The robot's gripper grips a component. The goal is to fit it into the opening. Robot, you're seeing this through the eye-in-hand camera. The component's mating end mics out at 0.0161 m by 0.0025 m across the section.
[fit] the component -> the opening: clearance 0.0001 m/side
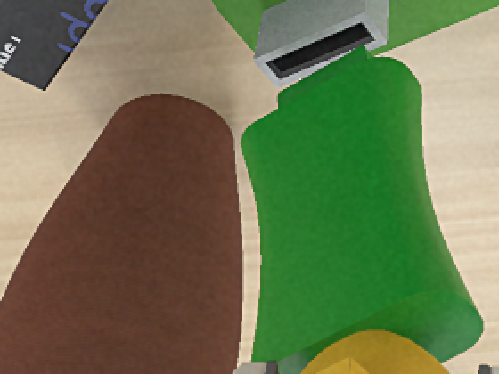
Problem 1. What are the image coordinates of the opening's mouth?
[319, 51]
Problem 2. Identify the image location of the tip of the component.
[324, 73]
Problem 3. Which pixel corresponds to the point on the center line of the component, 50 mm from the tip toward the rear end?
[361, 339]
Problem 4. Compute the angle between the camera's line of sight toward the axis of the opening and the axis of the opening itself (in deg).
42.0°
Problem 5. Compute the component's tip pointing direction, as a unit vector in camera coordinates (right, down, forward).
[-0.15, -0.59, 0.80]
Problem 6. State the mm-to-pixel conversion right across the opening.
6.4
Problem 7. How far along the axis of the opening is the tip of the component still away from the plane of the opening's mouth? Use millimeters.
3 mm
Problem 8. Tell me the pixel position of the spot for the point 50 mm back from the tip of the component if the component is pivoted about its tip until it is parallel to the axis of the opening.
[292, 365]
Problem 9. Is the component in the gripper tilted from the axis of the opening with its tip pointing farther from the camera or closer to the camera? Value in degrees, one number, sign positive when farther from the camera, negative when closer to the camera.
6.4
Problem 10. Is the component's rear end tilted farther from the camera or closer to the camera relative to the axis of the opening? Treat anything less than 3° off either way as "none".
Closer
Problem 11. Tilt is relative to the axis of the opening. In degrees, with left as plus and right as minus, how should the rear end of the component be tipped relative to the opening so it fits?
+8.5°
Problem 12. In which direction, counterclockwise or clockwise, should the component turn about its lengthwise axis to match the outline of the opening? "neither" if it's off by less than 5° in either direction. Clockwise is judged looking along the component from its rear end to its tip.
neither
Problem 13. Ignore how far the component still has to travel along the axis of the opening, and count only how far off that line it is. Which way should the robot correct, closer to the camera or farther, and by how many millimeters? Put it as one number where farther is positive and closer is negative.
-2 mm
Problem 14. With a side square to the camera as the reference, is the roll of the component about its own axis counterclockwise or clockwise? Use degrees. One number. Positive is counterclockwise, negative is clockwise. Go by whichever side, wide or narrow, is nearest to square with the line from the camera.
26.6
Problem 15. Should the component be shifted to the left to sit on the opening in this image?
Yes
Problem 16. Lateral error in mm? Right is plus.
1 mm
